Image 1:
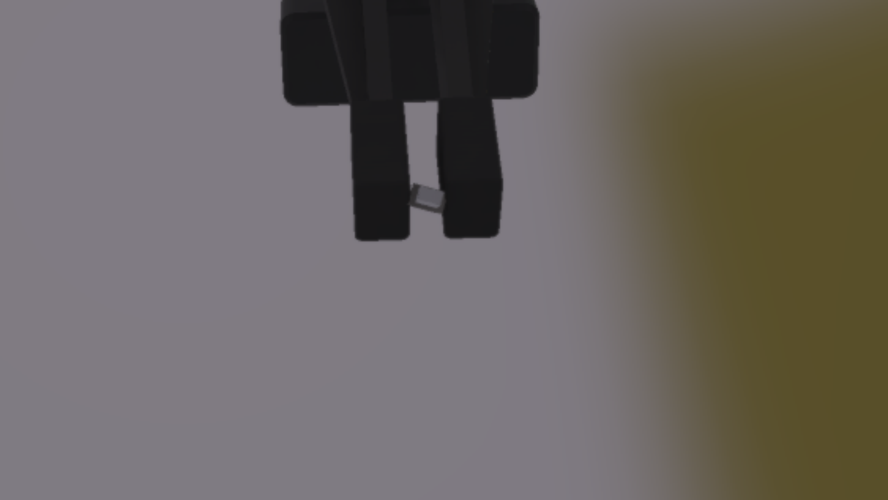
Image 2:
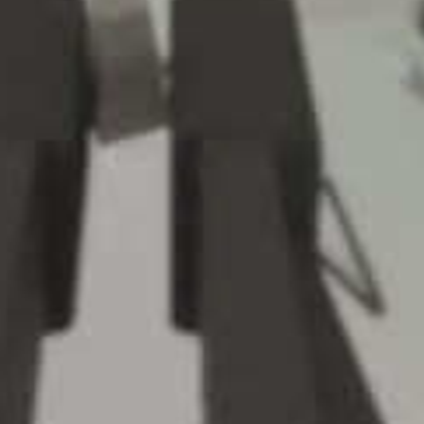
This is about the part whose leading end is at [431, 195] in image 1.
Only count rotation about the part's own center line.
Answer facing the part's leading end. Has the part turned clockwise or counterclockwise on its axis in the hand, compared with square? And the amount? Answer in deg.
clockwise, 18 degrees
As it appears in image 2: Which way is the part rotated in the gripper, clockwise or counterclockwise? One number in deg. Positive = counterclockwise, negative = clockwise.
18
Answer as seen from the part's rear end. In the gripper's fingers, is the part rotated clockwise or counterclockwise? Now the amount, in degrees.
counterclockwise, 18 degrees
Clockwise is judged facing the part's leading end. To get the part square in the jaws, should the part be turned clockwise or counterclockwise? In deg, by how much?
counterclockwise, 18 degrees
